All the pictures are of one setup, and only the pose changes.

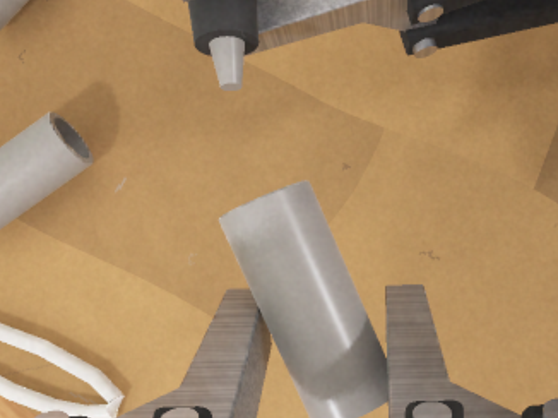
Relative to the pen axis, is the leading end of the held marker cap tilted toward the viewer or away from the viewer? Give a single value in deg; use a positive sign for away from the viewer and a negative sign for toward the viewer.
-9
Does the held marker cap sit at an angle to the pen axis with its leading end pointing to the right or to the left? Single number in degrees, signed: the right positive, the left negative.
-19
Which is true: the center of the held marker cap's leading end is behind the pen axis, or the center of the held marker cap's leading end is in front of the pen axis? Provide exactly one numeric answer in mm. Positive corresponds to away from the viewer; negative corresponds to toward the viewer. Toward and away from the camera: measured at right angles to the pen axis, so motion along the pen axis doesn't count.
1
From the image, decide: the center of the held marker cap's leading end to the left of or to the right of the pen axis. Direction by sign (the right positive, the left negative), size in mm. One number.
3
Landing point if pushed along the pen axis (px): (252, 87)
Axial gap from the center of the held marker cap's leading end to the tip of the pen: 17 mm

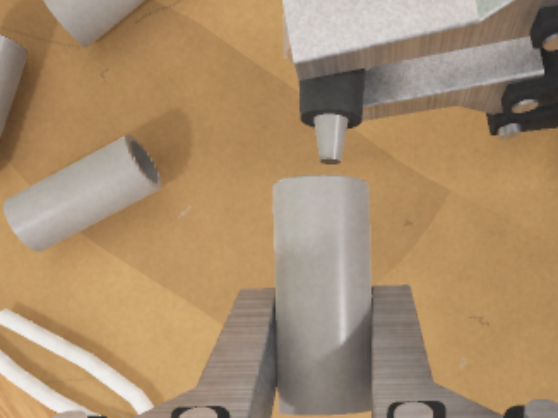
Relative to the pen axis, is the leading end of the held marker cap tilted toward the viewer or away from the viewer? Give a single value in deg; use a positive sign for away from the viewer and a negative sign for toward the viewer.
-2
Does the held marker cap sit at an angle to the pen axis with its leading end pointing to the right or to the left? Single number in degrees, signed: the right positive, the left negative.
-3
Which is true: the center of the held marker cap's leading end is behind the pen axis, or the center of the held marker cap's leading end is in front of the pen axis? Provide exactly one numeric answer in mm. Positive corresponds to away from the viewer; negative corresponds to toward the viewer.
1
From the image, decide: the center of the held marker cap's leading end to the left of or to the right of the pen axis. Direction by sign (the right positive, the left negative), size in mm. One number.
-1
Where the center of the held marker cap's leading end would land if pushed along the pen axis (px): (321, 163)
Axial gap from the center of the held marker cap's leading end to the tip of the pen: 3 mm

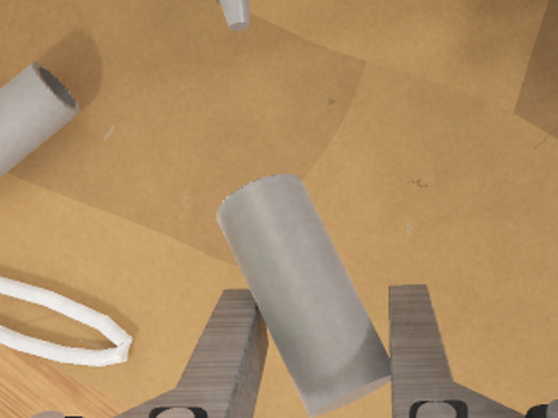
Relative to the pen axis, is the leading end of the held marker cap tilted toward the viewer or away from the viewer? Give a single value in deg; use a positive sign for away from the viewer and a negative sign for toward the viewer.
14
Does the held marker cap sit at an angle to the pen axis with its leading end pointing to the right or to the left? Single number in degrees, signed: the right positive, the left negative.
-14
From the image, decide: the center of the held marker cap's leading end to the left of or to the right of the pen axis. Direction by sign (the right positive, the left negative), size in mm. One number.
-2
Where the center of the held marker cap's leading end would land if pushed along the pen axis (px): (227, 28)
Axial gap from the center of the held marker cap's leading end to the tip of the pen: 27 mm

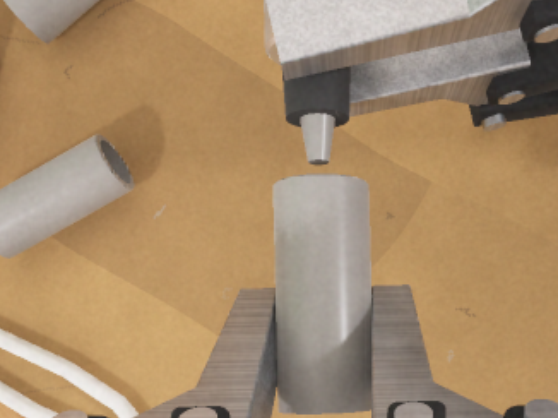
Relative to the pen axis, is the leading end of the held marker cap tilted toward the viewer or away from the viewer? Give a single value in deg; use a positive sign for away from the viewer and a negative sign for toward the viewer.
0
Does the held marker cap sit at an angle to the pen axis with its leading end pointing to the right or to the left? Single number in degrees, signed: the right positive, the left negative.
0
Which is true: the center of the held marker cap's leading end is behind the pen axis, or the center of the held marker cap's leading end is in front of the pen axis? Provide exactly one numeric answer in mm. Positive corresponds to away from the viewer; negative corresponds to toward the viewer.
4
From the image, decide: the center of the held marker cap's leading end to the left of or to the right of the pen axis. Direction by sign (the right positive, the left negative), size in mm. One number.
0
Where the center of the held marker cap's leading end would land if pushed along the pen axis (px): (320, 169)
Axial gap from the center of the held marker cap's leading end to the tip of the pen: 2 mm

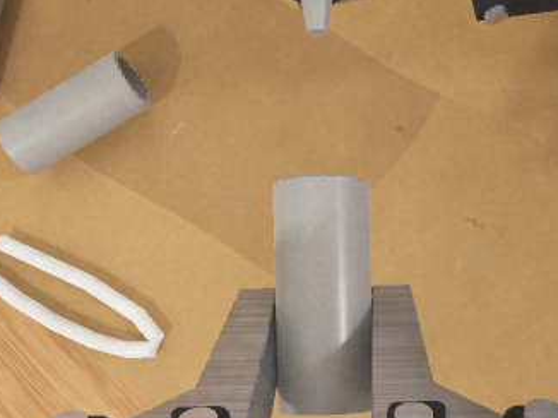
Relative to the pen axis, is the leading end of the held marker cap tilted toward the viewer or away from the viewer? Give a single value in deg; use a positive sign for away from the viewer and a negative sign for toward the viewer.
0
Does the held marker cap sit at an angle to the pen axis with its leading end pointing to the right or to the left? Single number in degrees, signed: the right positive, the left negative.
0
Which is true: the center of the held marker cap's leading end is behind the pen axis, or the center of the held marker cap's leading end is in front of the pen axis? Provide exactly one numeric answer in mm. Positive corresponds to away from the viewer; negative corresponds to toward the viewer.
0
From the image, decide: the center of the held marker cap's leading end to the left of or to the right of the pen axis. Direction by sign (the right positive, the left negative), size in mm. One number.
0
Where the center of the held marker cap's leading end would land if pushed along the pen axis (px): (317, 33)
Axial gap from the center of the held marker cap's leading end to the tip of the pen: 24 mm

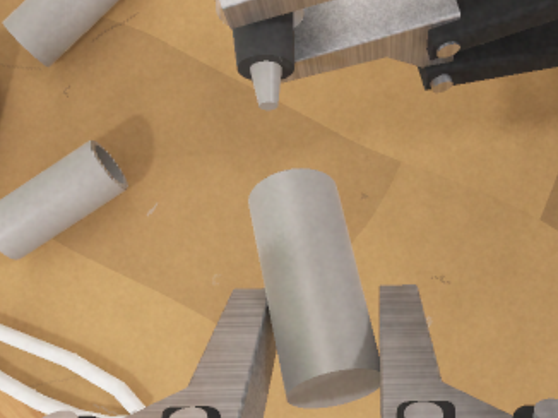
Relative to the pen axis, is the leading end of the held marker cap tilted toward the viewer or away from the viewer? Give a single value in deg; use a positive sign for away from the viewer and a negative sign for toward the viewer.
18
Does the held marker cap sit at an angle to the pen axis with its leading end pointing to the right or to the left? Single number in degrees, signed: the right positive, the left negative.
-7
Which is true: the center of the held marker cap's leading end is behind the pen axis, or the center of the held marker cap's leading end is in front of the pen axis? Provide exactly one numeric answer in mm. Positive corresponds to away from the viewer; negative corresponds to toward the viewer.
1
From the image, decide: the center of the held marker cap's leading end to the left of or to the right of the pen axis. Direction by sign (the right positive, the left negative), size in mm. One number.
3
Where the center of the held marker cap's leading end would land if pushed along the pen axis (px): (286, 108)
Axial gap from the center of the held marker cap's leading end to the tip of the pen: 15 mm

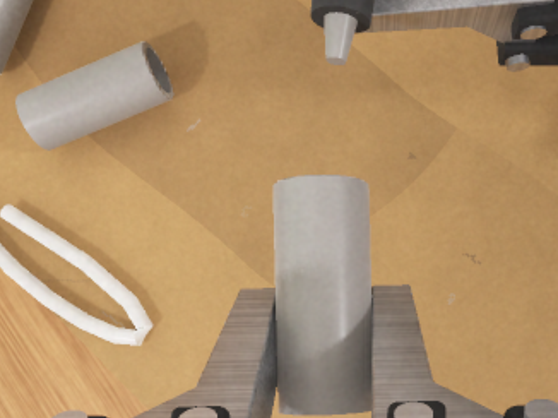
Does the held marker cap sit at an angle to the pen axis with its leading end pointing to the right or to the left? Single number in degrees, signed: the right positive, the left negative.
-8
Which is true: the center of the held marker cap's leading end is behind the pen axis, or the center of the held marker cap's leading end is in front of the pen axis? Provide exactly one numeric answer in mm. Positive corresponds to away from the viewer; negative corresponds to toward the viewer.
-1
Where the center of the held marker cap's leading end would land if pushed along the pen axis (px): (336, 57)
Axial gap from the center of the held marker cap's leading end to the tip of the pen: 20 mm

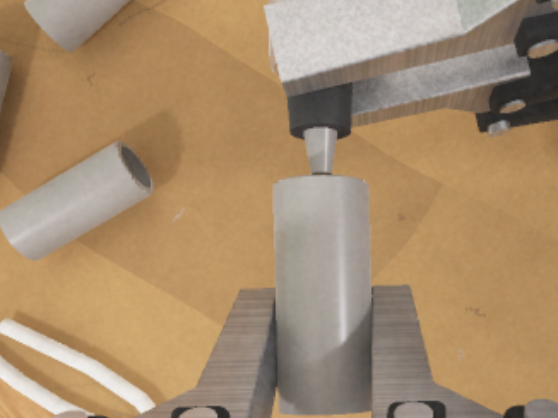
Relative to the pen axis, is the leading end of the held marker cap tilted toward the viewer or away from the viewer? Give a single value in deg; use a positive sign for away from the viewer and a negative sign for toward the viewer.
0
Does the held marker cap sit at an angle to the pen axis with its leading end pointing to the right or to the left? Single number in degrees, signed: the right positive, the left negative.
0
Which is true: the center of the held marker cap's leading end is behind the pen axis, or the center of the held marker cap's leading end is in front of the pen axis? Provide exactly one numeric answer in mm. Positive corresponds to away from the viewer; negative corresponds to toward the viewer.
0
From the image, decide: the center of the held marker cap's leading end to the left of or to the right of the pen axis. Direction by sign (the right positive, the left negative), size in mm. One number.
0
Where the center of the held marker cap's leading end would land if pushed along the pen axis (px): (320, 173)
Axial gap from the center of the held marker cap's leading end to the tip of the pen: 2 mm
